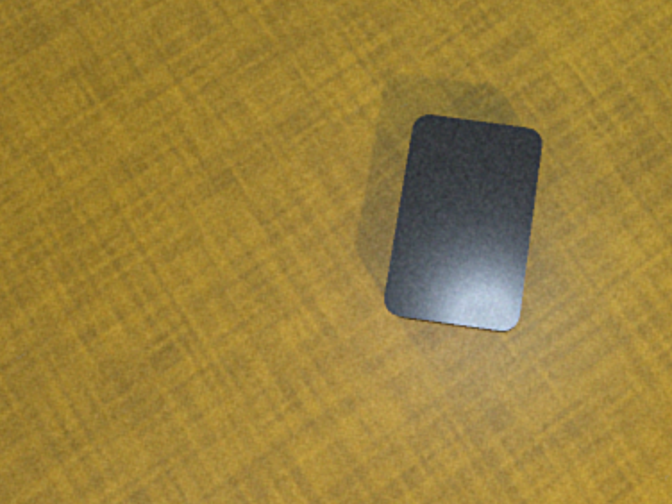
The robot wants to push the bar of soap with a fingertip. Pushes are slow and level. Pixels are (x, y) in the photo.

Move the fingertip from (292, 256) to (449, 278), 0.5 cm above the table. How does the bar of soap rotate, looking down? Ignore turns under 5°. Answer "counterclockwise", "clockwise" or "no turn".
counterclockwise
